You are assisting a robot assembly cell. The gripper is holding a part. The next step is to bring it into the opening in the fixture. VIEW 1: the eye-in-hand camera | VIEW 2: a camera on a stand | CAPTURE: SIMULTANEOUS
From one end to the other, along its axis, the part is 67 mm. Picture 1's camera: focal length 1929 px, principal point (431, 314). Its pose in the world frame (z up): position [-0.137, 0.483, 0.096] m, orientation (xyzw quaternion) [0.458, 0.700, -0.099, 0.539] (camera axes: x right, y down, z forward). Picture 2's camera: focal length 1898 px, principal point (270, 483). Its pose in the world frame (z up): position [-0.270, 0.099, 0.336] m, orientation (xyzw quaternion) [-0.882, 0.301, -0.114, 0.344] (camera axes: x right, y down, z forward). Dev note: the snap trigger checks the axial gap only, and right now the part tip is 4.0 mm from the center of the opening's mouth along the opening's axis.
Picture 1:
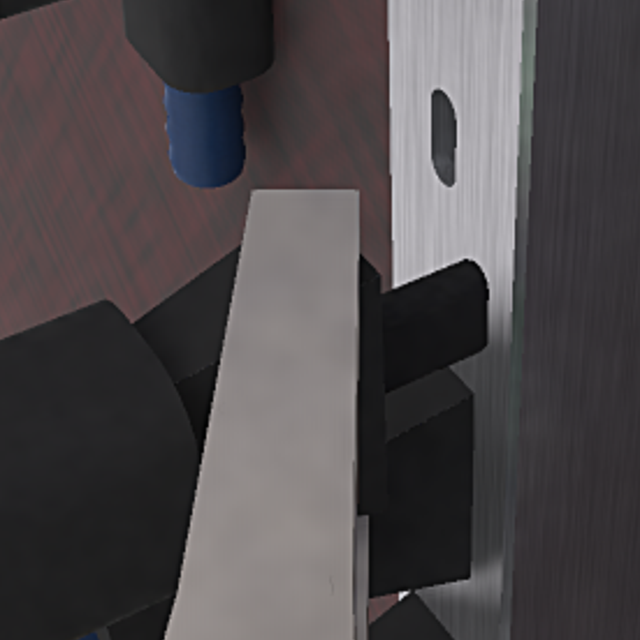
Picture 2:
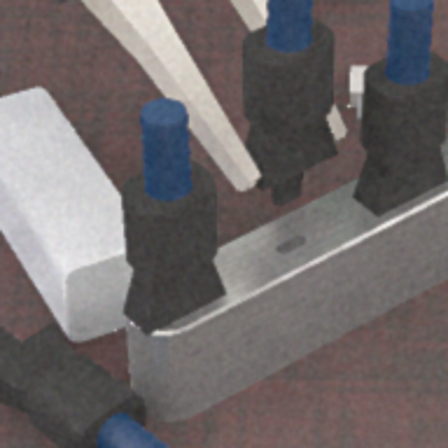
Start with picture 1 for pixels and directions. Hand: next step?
Shift the part 12.8 mm up in the image and 2.8 mm farther from the camera. Then guide it straight in.
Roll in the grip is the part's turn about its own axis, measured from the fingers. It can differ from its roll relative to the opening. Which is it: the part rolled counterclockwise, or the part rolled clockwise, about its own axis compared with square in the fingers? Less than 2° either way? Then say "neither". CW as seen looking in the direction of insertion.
neither
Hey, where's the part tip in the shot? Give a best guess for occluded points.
(476, 304)
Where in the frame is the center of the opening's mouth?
(443, 138)
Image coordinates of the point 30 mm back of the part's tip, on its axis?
(115, 458)
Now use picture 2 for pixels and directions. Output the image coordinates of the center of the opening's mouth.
(291, 244)
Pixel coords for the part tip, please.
(287, 198)
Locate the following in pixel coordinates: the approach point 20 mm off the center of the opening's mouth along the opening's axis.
(291, 180)
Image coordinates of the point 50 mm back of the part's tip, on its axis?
(289, 27)
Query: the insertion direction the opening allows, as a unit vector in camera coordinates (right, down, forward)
[0.01, 0.68, 0.74]
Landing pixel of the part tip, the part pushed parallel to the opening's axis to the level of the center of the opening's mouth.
(287, 210)
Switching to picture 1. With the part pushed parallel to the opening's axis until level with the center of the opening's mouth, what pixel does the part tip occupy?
(519, 286)
